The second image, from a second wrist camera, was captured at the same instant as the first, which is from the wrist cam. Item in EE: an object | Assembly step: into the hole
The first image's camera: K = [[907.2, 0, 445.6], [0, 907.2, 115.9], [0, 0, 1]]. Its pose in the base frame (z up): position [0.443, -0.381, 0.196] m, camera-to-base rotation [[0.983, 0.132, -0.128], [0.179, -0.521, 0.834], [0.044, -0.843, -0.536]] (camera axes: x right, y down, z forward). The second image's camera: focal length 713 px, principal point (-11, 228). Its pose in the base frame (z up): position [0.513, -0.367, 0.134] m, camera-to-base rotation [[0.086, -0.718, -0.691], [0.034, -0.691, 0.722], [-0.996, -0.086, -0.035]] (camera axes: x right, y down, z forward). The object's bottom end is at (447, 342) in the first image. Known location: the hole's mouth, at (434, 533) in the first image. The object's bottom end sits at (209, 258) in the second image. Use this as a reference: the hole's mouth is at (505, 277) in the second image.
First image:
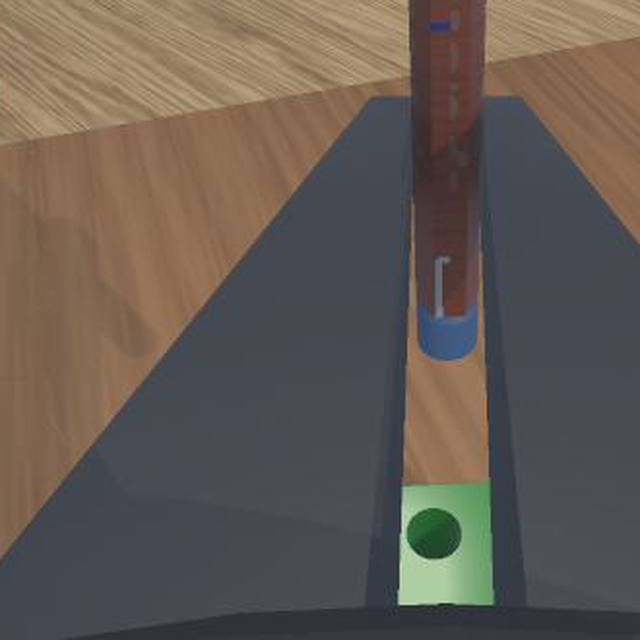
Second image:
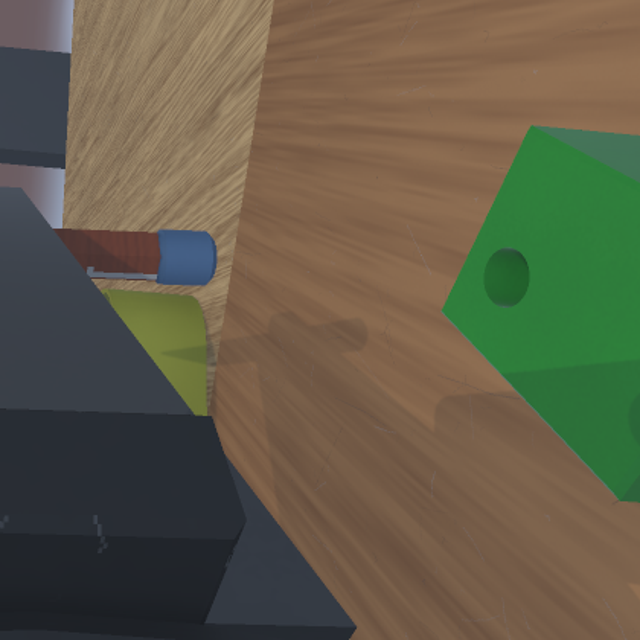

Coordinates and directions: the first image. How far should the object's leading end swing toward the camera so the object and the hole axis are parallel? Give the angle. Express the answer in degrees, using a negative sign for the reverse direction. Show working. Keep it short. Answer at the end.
Leading end at (447, 342)
50 mm back along its center line: (447, 54)
If it were straight, that would be at (465, 51)
The difference has a component of 4.0 px toward the camera
At about 3.92 px/mm, that's 4.0 / 3.92 = 1.0 mm
Its back end leans asin(1.0 / 50) = 1° that way, so its leading end points away from the camera
Final answer: 1
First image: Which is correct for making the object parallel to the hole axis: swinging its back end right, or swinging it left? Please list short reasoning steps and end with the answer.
Leading end at (447, 342)
50 mm back along its center line: (447, 54)
If it were straight, that would be at (465, 51)
The difference has a component of 17.5 px left
At about 8.21 px/mm, that's 17.5 / 8.21 = 2.1 mm
Its back end leans asin(2.1 / 50) = 2° that way, so its leading end points right
Final answer: right
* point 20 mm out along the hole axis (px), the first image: (438, 464)
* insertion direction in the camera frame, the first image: [-0.04, 0.84, 0.54]
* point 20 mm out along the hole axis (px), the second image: (391, 267)
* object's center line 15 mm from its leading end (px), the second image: (119, 255)
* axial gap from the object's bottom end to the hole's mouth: 52.0 mm
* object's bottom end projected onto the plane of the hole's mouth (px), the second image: (513, 284)
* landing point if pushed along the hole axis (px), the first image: (434, 544)
